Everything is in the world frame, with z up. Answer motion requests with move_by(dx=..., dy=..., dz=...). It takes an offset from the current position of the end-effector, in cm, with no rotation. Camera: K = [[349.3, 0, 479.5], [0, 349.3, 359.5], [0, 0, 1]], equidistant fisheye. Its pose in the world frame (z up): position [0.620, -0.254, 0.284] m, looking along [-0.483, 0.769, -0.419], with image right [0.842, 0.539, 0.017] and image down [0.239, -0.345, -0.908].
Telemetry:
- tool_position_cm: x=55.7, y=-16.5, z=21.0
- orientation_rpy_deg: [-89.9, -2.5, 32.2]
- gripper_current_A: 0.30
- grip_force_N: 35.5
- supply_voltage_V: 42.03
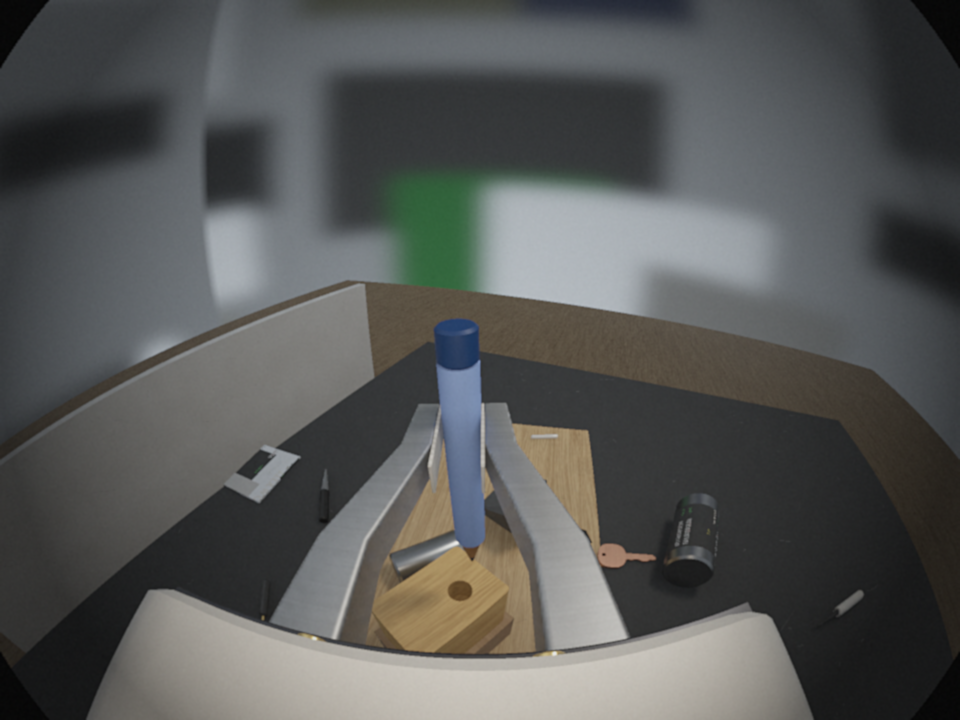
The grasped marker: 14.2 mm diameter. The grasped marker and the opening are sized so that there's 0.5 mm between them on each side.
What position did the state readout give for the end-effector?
x=55.7, y=-16.5, z=21.0
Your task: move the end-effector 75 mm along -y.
move_by(dx=0.0, dy=-7.5, dz=0.0)
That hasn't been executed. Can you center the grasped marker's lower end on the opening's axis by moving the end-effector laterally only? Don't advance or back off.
move_by(dx=-0.6, dy=-0.4, dz=0.0)
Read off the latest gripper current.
0.30 A
